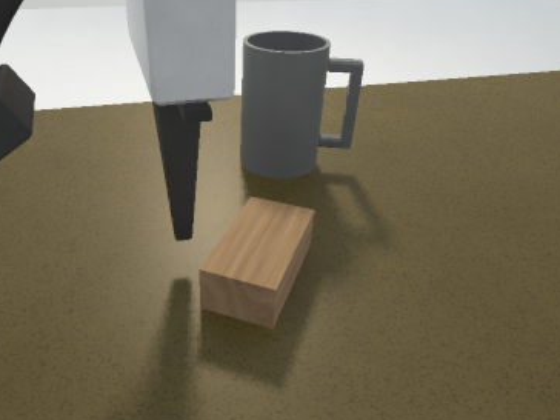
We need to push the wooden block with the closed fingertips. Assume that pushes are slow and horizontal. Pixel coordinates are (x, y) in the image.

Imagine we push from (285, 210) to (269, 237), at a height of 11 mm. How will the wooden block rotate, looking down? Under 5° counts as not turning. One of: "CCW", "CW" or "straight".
straight
